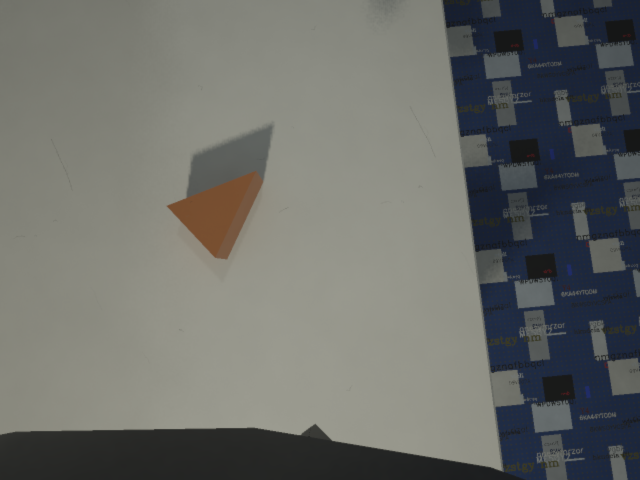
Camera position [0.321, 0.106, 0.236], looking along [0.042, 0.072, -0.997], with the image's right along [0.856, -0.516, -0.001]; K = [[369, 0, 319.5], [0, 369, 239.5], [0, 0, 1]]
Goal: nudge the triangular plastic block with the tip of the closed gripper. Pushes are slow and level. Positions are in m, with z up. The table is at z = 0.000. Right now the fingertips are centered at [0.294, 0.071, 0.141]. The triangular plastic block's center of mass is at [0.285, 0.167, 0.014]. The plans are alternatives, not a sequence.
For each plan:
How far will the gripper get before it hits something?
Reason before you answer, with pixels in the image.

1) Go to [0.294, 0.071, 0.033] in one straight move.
Path of the gripper's tip: [301, 445] to [311, 351]
Height above the table: 0.141 m to 0.033 m
Nothing is in the way.
Answer: All the way

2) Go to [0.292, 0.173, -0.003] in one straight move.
Path of the gripper's tip: [301, 445] to [230, 205]
Height above the table: 0.141 m to -0.003 m
After 0.140 m, a finger hits the triangular plastic block at [230, 226].
Answer: About 0.140 m

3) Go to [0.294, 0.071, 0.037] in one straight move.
Path of the gripper's tip: [301, 445] to [311, 353]
Height above the table: 0.141 m to 0.037 m
Nothing is in the way.
Answer: All the way

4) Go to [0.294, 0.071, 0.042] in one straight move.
Path of the gripper's tip: [301, 445] to [311, 355]
Height above the table: 0.141 m to 0.042 m
Nothing is in the way.
Answer: All the way
